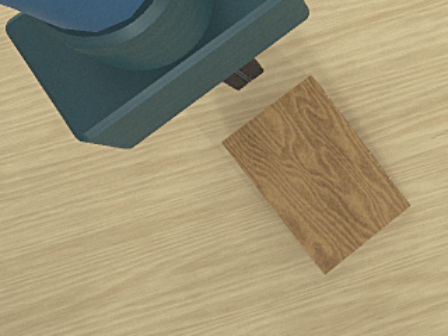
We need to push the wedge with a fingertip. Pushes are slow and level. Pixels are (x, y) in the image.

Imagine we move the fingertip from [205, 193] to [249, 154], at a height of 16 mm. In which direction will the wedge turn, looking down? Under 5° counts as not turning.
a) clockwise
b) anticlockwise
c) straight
a
